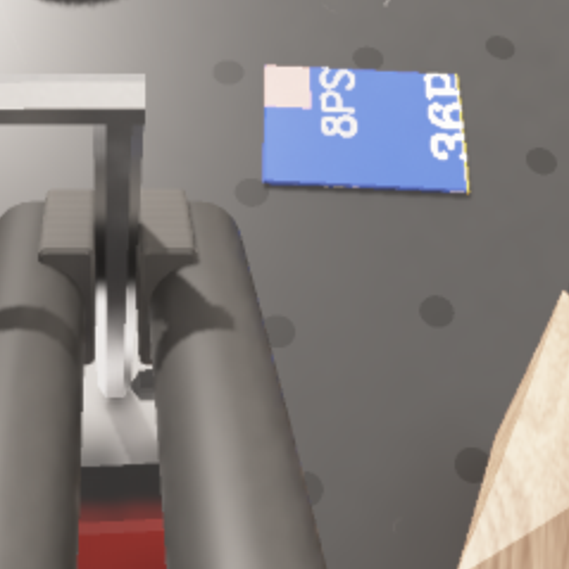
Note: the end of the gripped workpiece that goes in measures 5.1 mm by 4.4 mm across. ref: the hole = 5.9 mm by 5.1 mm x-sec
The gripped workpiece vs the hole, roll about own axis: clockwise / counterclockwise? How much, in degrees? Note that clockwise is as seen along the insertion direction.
clockwise, 2 degrees
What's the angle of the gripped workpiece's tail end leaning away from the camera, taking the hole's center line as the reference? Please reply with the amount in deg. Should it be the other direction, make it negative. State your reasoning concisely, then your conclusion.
If it were straight, the gripped workpiece would be seen about 23° from end-on
It's seen about 25° from end-on
Its tail end leans 25 - 23 = 2° away from the camera, so its tip points towards the camera
Final answer: 2
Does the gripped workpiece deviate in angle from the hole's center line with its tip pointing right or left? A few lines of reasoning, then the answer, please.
Tip at [114, 385]
50 mm back along its center line: [117, 191]
If it were straight, that would be at [83, 202]
The difference has a component of 35.4 px right
At about 9.28 px/mm, that's 35.4 / 9.28 = 3.8 mm
Its tail end leans asin(3.8 / 50) = 4° that way, so its tip points left
Final answer: left
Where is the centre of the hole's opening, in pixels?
[149, 385]
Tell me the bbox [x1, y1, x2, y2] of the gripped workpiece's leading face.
[98, 371, 130, 398]
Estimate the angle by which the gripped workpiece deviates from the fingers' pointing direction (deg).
56 degrees
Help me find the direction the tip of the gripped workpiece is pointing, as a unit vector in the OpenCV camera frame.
[0.00, 0.51, 0.86]
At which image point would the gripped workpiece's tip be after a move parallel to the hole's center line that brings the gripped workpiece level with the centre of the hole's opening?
[115, 388]
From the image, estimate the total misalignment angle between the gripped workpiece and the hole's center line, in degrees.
4 degrees
